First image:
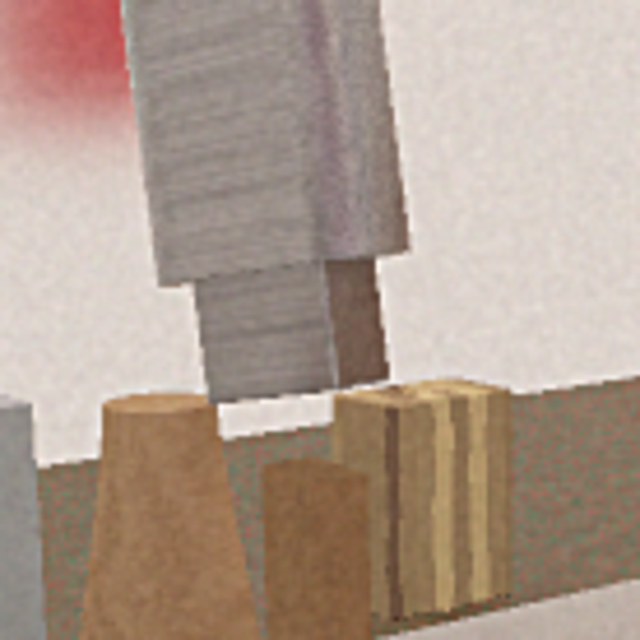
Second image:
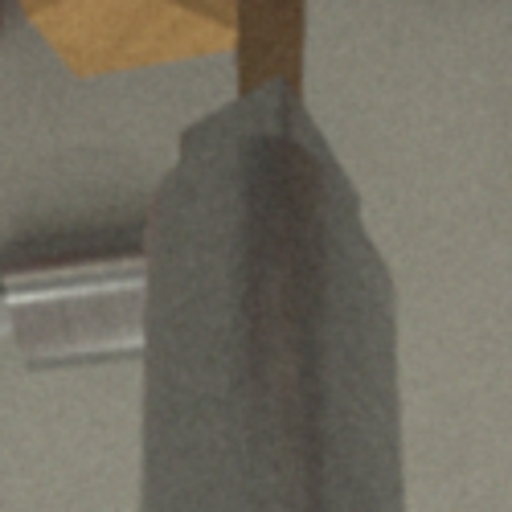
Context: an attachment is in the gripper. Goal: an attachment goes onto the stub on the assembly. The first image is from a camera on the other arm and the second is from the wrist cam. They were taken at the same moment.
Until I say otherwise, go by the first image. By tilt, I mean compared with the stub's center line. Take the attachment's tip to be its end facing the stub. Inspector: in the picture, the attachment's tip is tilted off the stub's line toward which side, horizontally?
Right
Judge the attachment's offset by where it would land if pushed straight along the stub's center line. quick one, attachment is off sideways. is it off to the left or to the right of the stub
to the left
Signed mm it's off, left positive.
1.0 mm
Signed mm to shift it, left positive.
-1.0 mm
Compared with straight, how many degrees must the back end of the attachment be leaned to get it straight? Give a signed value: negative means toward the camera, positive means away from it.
-8.0°
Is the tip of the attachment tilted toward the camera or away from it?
toward
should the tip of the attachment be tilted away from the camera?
yes
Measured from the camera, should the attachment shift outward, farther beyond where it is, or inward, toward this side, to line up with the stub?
Inward
